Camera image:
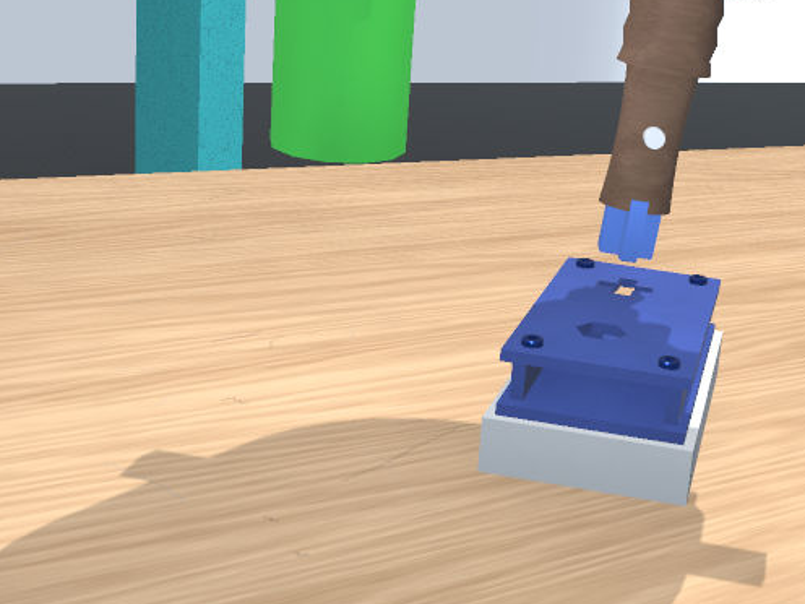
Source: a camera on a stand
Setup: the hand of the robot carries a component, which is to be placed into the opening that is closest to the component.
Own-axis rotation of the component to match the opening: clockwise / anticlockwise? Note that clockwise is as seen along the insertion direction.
Clockwise
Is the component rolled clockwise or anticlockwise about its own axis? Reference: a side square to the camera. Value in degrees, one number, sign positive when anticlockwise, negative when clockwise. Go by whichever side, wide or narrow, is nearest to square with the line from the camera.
+11
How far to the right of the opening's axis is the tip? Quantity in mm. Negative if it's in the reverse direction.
-1.1
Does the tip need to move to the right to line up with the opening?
Yes
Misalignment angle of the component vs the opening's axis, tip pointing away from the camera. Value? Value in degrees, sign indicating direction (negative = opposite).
+1
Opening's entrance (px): (625,285)
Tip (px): (624,253)
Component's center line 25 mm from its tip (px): (645,156)
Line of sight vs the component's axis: 73°
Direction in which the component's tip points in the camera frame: [-0.20, 0.94, 0.27]
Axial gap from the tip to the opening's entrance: 8.9 mm
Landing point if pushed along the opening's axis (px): (620,287)
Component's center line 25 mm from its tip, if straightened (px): (635,154)
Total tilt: 5°
